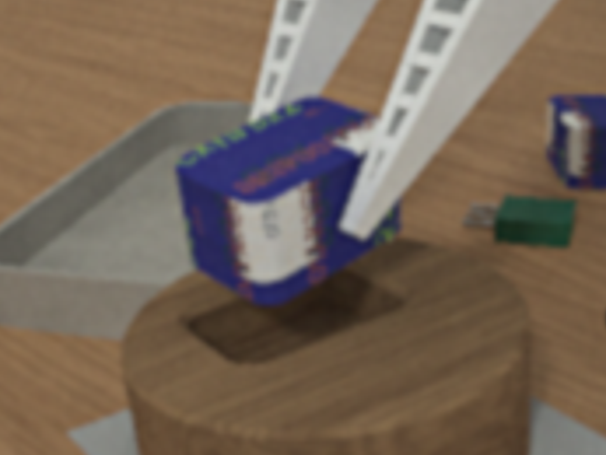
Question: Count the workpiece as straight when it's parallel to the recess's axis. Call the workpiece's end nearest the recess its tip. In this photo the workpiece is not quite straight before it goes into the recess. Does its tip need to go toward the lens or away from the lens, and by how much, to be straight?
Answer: Toward the lens, 8°

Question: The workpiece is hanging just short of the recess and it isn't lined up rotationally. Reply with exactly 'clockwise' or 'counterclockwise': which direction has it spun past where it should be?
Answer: counterclockwise

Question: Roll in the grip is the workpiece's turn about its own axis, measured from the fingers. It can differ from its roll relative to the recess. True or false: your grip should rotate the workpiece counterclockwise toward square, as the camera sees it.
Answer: False

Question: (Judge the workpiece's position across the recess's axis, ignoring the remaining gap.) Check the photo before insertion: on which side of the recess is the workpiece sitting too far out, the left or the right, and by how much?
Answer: The right, 2 mm

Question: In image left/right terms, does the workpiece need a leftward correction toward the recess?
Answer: Yes
